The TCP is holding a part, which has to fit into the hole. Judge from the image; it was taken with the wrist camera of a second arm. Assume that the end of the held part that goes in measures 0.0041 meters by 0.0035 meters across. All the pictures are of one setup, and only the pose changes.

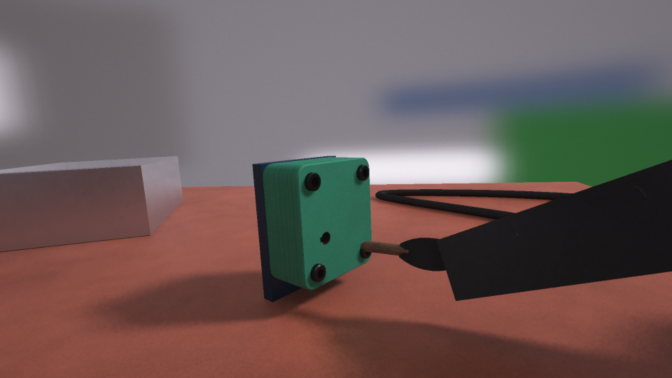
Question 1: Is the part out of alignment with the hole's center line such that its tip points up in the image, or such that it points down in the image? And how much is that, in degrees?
Down, 5 degrees
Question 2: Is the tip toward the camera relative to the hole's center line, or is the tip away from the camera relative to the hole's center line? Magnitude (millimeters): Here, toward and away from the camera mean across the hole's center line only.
Away, 7 mm
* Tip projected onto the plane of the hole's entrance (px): [339, 240]

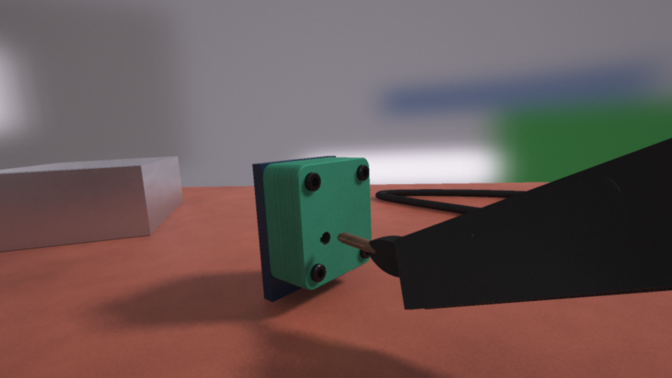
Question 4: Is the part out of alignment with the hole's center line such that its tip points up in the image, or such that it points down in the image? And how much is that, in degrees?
Up, 5 degrees
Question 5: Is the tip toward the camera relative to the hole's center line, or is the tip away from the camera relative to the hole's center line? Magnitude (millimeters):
Toward, 1 mm
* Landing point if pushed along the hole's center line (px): [324, 233]

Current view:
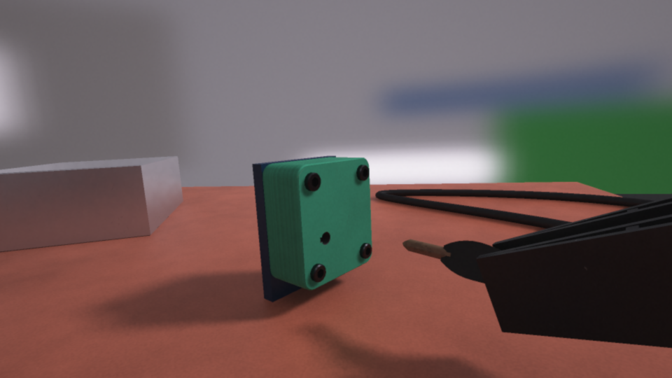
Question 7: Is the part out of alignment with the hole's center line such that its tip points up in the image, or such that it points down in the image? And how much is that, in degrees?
Up, 3 degrees
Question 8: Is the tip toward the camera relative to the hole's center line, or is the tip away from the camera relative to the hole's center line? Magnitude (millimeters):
Away, 7 mm
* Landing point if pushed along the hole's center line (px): [340, 231]

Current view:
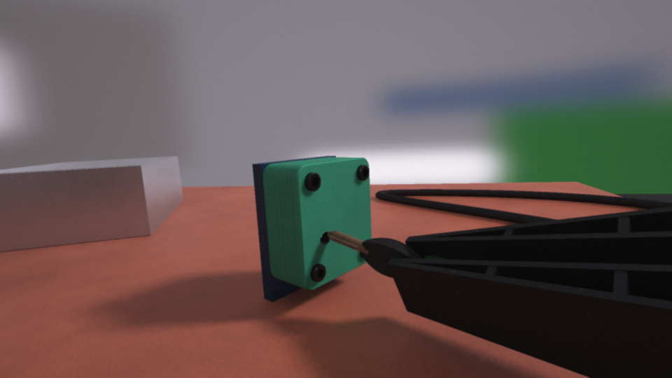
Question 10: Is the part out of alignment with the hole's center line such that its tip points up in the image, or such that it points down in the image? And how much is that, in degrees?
Up, 8 degrees
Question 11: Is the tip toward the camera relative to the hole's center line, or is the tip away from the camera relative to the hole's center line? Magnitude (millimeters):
0 mm
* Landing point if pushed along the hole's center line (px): [327, 233]

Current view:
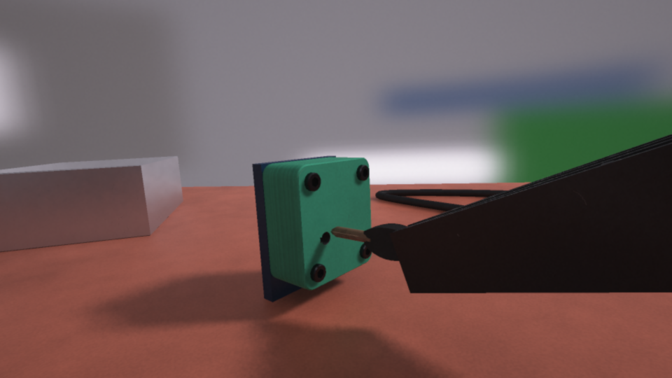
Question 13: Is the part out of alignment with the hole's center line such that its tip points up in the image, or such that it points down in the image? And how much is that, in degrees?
Down, 1 degree
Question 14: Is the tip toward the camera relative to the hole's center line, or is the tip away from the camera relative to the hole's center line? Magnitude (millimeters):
Away, 1 mm
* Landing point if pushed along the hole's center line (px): [329, 230]

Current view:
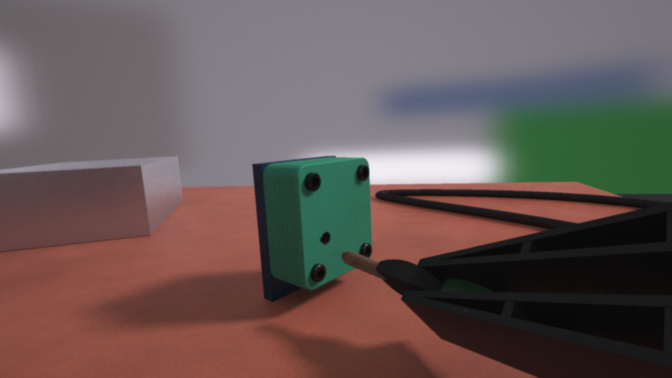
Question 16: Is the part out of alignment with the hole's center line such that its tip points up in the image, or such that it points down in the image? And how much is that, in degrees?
Up, 6 degrees
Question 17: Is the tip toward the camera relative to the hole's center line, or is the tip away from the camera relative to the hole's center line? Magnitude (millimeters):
Toward, 2 mm
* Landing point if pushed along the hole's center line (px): [318, 248]

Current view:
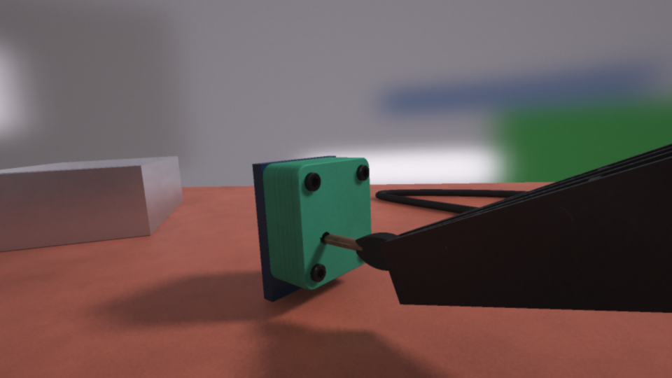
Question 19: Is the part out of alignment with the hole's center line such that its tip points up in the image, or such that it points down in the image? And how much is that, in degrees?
0 degrees
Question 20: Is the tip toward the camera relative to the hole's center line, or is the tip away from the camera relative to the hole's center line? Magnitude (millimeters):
0 mm
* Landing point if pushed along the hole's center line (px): [325, 238]

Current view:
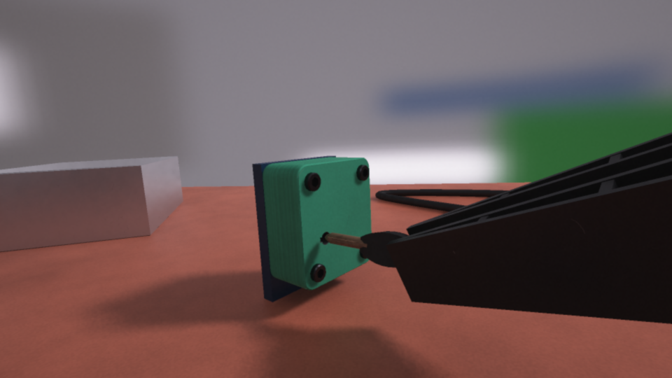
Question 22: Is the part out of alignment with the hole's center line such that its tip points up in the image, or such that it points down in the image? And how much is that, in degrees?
Down, 1 degree
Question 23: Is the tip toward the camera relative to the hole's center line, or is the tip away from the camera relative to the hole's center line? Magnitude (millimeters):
Toward, 2 mm
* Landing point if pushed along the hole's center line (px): [322, 236]
